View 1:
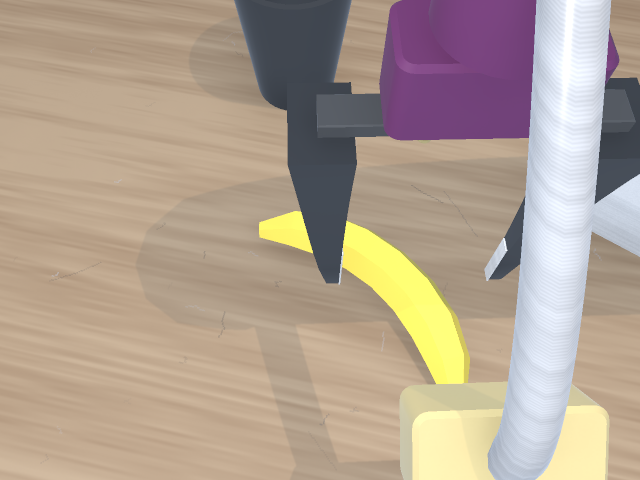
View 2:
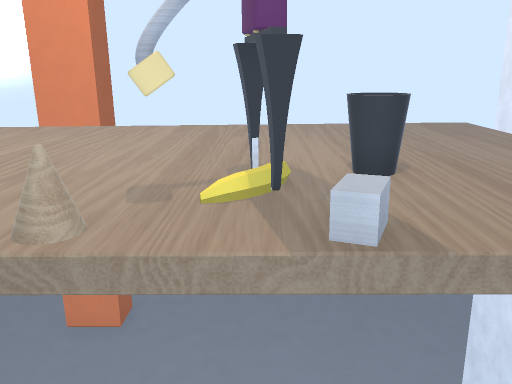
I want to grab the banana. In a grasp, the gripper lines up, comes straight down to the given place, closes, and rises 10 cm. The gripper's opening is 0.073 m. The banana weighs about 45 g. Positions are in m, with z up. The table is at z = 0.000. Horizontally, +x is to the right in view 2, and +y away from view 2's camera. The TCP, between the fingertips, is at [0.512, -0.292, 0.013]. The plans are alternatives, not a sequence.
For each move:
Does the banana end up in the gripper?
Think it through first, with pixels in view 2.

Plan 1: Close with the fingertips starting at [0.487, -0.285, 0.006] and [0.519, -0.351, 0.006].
Open fingertips: [238, 186] and [274, 206]
Their height above the table: 0.006 m
Way in: clear.
The fingers overlap it by 0.017 m from their tips.
Width at the pads: 0.029 m
Once gripped, the pads press on it about 10° from head-on.
Weight: about 45 g
Center of mass: [261, 178], 0.028 m horizontally from the middle of where it's gripped
The pads can hold that.
Answer: Yes

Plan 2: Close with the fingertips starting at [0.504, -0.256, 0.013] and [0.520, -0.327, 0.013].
Open fingertips: [255, 171] and [274, 189]
Their height above the table: 0.013 m
Way in: clear.
The fingers overlap it by 0.009 m from their tips.
They meet a corner or a slope.
That's too steep for friction to hold.
Answer: No
